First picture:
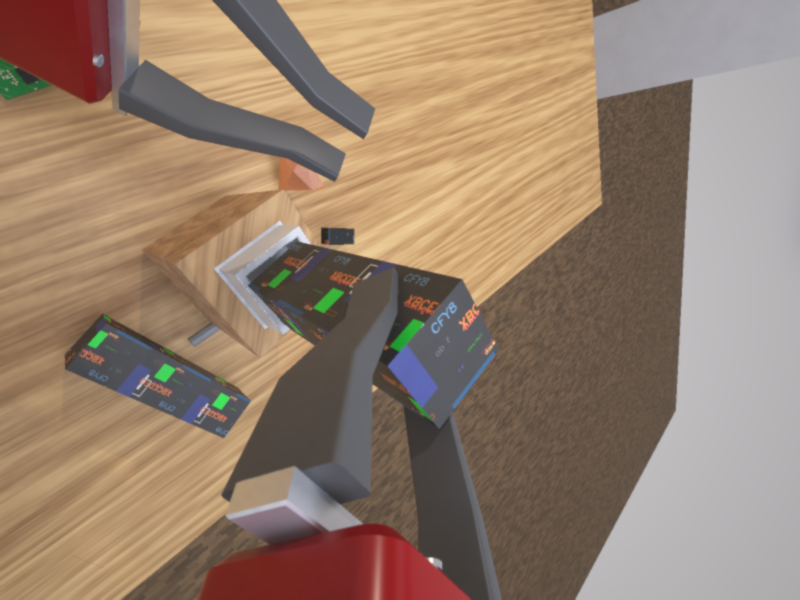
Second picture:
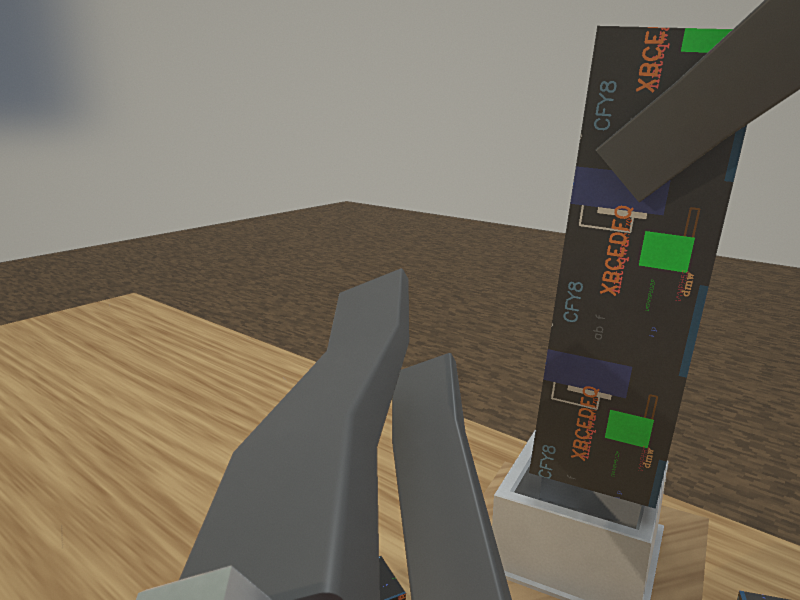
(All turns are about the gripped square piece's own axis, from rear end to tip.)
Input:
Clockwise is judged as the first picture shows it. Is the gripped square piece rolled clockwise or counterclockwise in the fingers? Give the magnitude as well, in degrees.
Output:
3° counterclockwise

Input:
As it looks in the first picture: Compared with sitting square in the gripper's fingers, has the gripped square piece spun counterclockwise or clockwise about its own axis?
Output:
Counterclockwise

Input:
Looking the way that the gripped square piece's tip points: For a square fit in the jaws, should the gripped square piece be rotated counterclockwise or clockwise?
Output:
Clockwise
